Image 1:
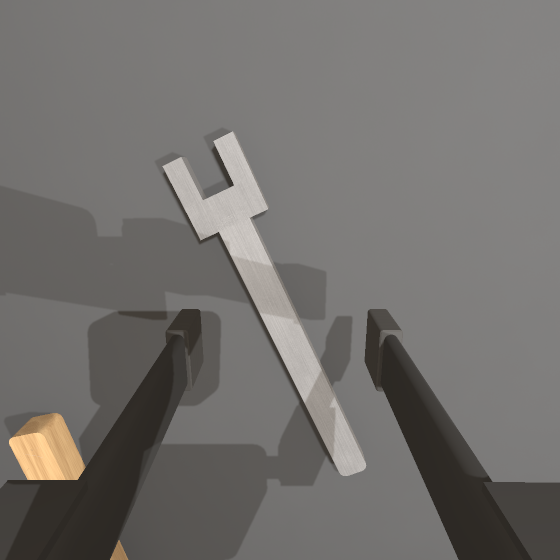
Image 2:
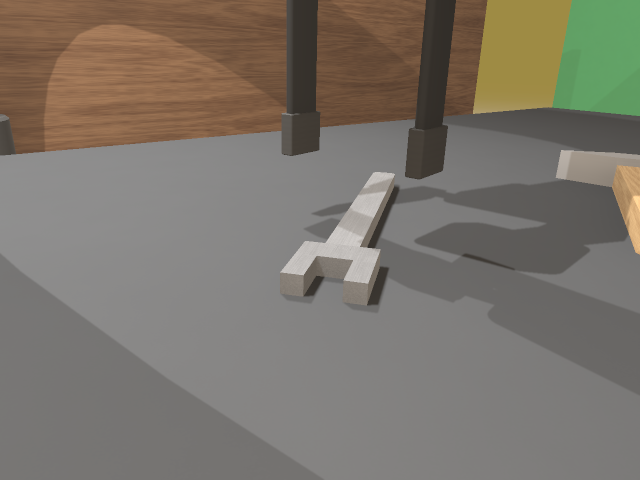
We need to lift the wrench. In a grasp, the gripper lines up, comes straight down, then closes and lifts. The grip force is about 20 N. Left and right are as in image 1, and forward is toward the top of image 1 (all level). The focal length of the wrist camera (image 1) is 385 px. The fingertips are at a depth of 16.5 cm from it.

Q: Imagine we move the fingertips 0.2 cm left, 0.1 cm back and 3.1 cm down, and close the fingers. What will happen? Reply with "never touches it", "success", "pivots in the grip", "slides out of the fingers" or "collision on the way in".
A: success

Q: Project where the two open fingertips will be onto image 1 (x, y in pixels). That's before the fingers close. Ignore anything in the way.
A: [211, 312] and [348, 312]
